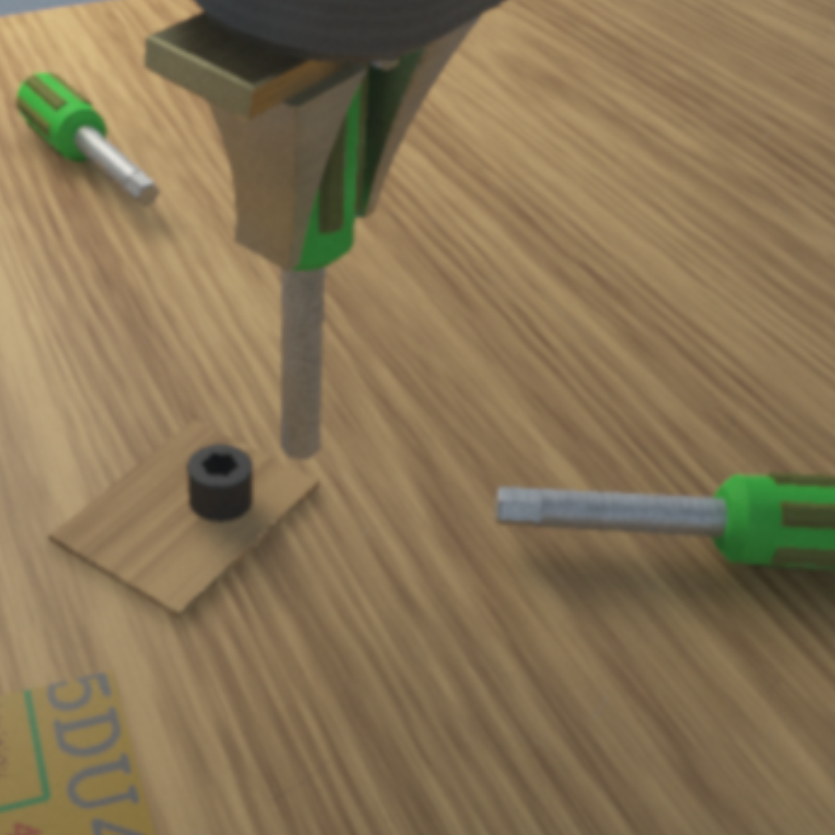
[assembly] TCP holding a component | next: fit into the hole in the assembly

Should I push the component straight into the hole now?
Not yet. Tilt the component's upper end 2° toward the viewer, pivoting on its tip. Shift the component 19.8 mm to the left and 9.7 mm away from the viewer. Then push it straight in.

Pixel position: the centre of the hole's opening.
(219, 464)

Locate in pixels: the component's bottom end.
(300, 450)

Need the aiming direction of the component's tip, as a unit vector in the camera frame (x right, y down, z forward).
[0.05, 0.77, 0.64]

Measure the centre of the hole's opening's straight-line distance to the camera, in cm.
29.4 cm

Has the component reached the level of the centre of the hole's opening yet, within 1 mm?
No

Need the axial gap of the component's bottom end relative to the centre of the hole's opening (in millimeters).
13.1

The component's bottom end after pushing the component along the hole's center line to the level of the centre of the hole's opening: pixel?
(299, 490)

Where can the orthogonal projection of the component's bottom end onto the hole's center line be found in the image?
(218, 424)
